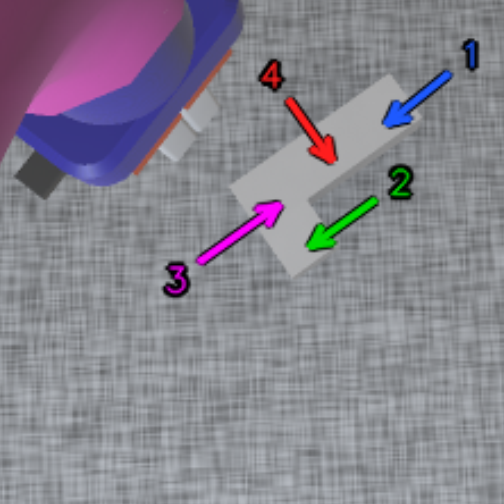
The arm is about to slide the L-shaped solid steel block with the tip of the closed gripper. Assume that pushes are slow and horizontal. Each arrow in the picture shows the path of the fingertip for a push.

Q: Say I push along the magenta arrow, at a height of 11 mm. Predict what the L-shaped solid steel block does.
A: It slides along with almost no turn.
